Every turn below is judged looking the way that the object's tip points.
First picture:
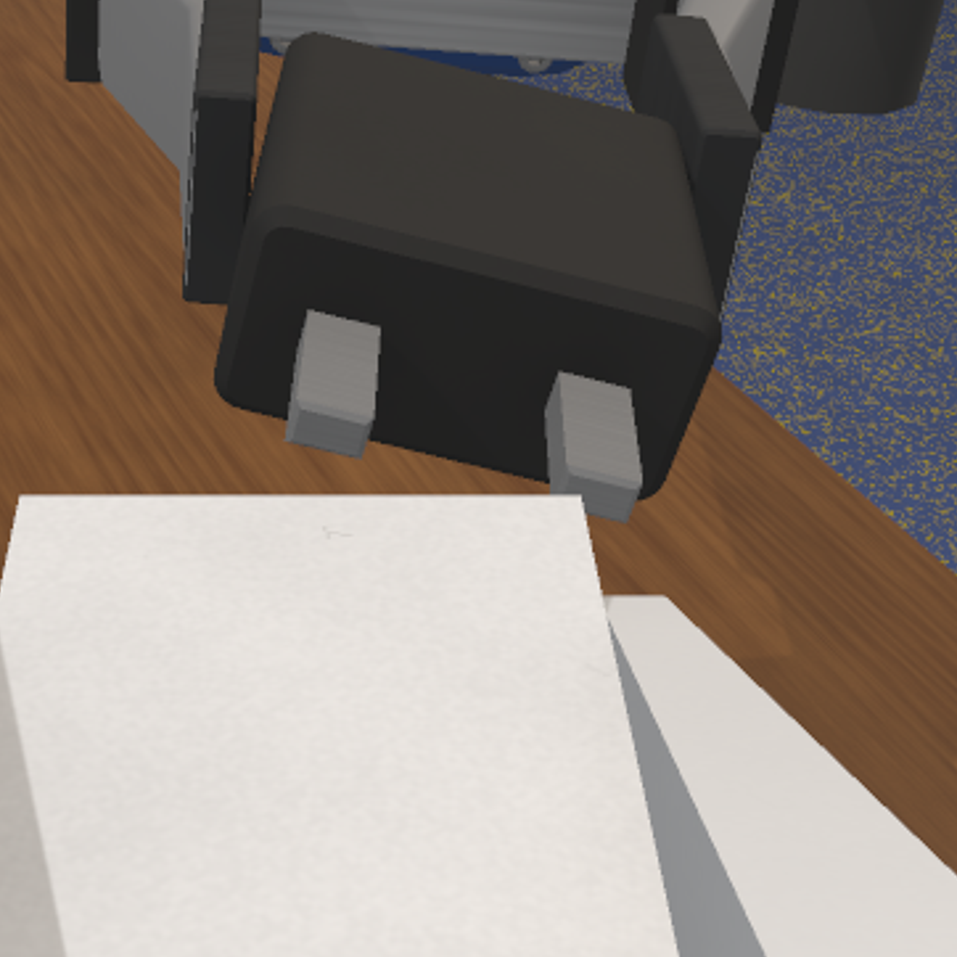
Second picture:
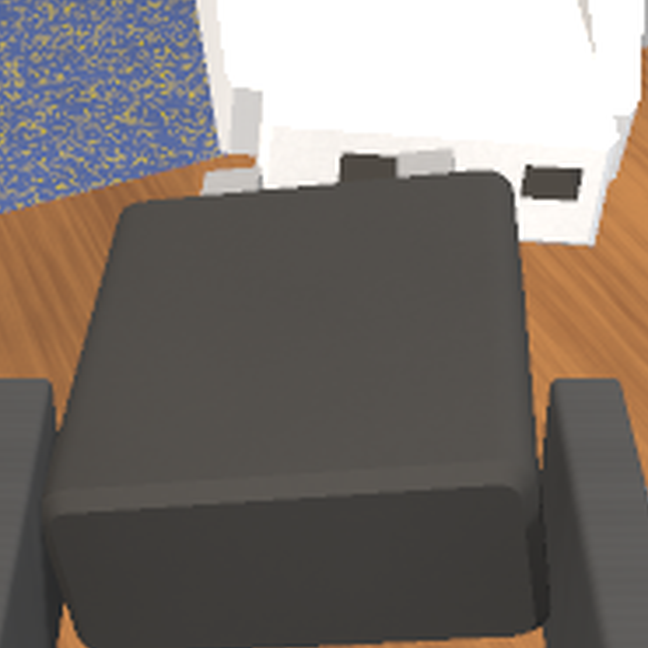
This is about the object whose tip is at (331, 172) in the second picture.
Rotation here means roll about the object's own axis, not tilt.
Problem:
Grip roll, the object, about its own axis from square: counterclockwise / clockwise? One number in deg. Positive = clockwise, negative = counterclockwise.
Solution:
-9
